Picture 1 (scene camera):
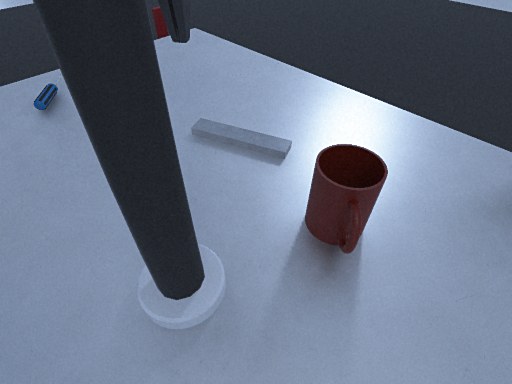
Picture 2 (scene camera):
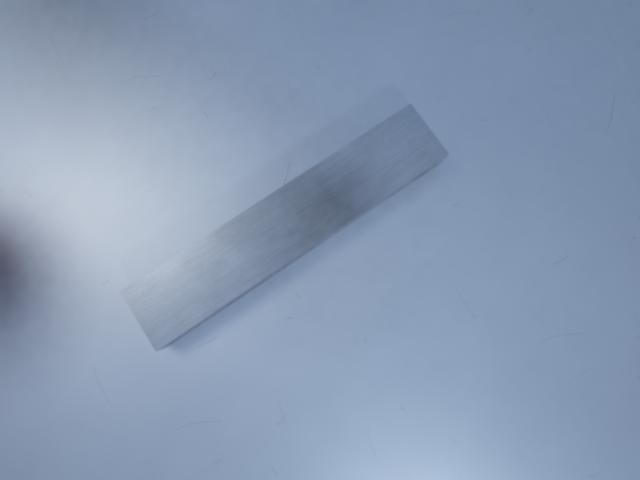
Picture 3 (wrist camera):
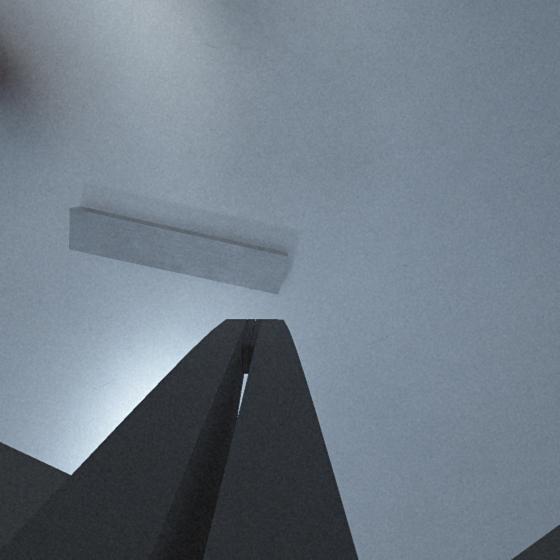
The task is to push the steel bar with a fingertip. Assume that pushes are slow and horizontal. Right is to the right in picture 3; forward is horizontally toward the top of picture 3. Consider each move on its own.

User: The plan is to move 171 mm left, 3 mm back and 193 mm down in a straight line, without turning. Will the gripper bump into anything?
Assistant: Yes

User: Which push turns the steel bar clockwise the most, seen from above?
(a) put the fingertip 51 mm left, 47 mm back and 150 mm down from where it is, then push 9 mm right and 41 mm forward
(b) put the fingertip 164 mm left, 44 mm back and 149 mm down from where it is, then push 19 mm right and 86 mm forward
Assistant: (b)

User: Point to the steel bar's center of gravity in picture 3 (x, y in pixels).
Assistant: (180, 251)

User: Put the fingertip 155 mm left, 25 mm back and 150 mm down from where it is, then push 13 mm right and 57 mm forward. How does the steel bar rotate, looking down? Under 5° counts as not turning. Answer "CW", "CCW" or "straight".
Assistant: CW

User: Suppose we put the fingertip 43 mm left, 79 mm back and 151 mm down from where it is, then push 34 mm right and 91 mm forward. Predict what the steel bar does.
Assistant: It slides, and turns counterclockwise by about 30° (seen from above).

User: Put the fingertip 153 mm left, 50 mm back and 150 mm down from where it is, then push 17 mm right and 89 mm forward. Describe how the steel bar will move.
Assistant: It slides, and turns clockwise by about 30° (seen from above).

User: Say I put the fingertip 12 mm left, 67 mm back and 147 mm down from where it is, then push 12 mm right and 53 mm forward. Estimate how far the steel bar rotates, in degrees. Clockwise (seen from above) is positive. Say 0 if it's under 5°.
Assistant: -16

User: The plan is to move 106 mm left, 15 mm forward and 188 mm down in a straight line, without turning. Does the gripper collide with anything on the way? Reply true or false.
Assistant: true

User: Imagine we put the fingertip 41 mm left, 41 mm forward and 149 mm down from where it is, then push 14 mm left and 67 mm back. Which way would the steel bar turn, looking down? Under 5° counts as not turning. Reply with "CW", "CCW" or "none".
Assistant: CW

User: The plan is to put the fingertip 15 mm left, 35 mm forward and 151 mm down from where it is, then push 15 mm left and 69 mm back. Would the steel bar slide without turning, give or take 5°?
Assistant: No.

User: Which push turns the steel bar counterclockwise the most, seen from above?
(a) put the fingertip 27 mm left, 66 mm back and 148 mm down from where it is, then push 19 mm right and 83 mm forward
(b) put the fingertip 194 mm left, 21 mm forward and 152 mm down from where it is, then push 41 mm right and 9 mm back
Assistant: (a)
